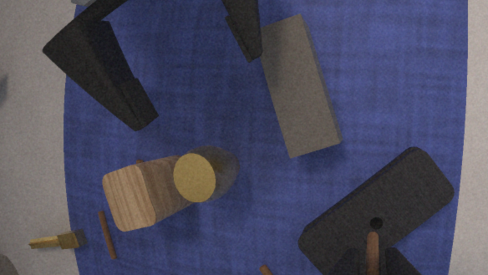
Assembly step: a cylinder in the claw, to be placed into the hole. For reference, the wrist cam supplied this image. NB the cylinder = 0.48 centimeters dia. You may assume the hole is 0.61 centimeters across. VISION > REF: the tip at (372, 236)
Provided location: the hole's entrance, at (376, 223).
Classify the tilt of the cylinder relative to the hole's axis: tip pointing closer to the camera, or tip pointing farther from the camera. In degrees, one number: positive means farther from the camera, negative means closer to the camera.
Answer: -3
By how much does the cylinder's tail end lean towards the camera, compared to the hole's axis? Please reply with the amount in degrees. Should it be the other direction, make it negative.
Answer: -3
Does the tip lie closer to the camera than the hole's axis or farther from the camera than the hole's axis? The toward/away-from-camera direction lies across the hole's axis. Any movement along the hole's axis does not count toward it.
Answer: Farther
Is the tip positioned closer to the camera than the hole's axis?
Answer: No
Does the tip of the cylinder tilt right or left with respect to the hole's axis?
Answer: Right
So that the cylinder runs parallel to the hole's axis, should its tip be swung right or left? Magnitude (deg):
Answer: Left, 2 degrees
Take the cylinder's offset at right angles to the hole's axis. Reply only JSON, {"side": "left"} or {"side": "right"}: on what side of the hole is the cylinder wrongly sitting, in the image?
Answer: {"side": "left"}
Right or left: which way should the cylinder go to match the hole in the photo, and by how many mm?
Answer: Right, 2.2 mm
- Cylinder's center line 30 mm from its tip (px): (372, 270)
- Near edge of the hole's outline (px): (375, 217)
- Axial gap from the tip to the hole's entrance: 11.2 mm
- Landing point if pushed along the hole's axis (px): (372, 227)
